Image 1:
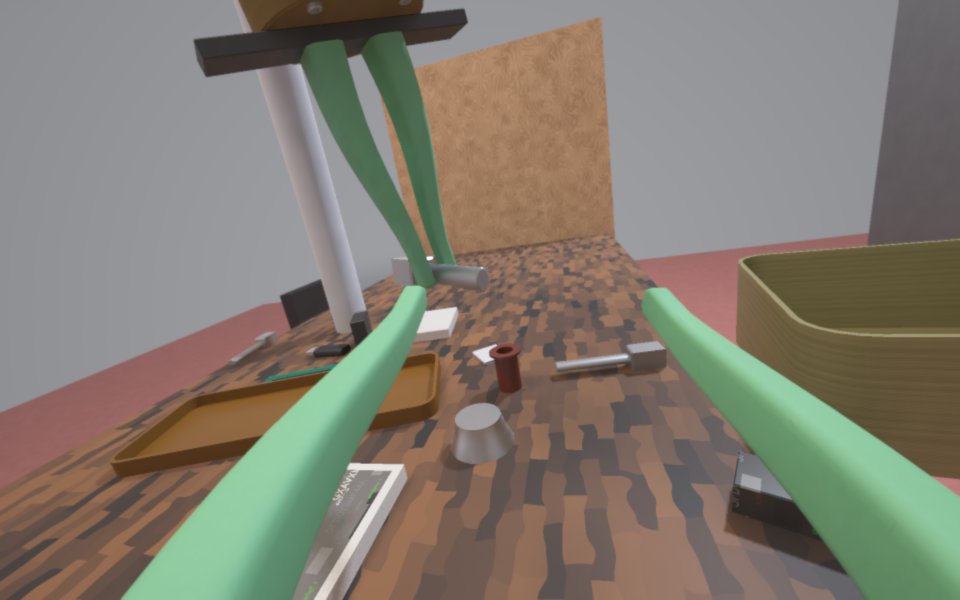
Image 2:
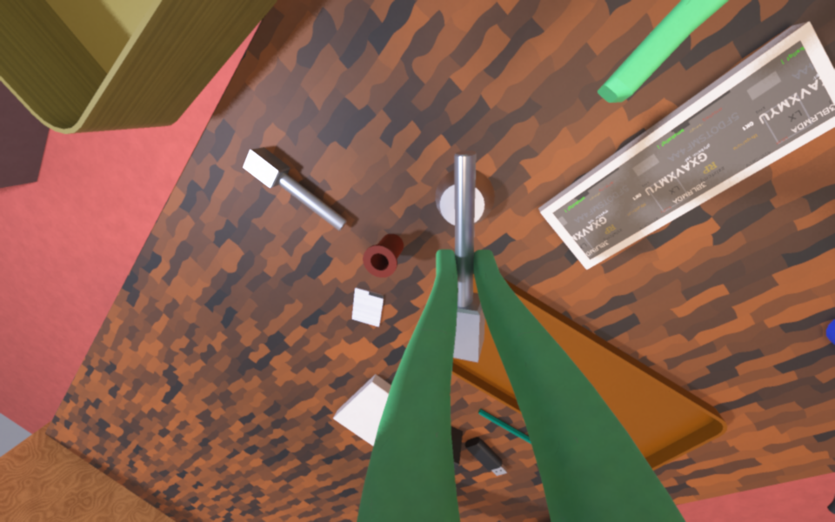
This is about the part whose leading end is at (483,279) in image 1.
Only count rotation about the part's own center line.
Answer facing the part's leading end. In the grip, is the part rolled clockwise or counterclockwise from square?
Clockwise
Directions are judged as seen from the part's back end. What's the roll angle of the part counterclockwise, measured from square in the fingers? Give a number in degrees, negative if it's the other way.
17
